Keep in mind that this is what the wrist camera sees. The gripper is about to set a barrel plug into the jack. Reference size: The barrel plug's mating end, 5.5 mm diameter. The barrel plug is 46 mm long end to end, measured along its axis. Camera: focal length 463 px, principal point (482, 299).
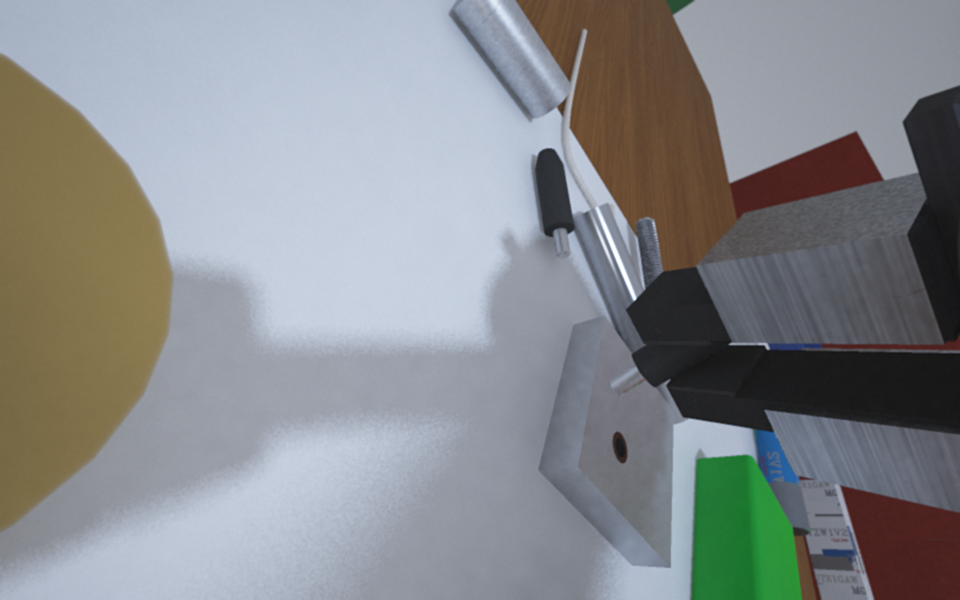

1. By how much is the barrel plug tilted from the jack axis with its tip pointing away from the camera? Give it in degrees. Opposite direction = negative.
-6

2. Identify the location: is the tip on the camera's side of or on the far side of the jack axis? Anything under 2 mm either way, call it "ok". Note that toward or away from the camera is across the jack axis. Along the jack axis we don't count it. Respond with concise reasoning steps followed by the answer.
Tip at (613, 389), jack at (620, 447)
Gap along the axis ≈ 6.1 mm
Pushed straight in, it lands at (595, 392)
Its miss has a component of 13.3 px towards the camera
Scale that way ≈ 1.45 px/mm
Offset = 13.3 / 1.45 = 9.2 mm
=> Camera's side
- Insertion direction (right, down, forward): [-0.75, 0.29, 0.60]
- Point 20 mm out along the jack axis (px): (684, 440)
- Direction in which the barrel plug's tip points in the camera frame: [-0.72, 0.58, 0.38]
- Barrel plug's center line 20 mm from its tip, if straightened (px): (679, 376)
